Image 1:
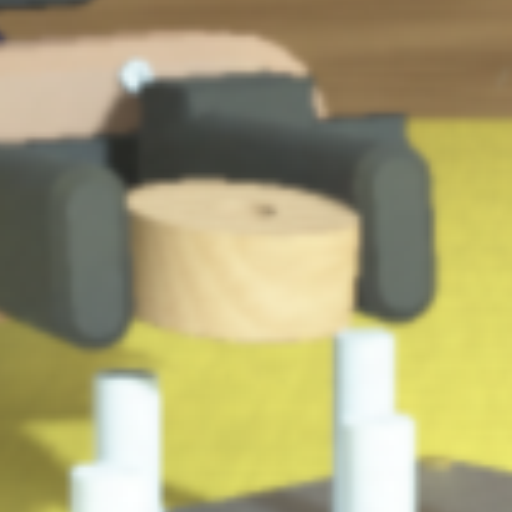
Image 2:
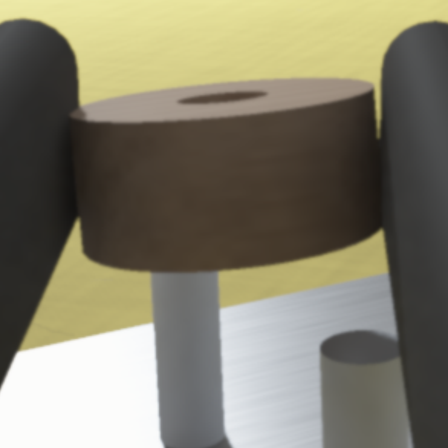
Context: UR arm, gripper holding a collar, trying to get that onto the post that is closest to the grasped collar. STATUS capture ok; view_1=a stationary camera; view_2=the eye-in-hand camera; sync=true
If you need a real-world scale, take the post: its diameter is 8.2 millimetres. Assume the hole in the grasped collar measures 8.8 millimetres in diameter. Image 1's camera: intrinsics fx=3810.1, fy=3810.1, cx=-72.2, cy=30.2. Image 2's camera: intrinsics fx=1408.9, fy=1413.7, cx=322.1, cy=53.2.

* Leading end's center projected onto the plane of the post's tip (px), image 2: (238, 319)
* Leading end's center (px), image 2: (234, 235)
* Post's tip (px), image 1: (126, 374)
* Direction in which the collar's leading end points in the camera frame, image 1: [-0.06, 0.98, 0.18]
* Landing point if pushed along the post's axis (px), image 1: (234, 379)
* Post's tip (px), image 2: (363, 346)
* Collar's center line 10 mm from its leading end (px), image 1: (240, 235)
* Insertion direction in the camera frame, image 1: [0.01, 1.00, 0.09]
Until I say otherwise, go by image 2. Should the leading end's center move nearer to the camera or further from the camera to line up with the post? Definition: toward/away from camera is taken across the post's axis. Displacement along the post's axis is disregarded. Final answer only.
Nearer
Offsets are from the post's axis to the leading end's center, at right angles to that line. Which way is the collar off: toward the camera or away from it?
Away from the camera, 8 mm.
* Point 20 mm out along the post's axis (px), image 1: (125, 218)
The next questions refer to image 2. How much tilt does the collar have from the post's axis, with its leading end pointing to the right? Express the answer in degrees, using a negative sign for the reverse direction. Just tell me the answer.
3
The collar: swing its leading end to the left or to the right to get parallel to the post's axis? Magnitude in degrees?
Left, 3°
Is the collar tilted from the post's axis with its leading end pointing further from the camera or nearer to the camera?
Nearer
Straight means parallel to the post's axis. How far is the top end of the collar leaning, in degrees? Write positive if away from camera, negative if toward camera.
+6°
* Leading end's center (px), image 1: (234, 312)
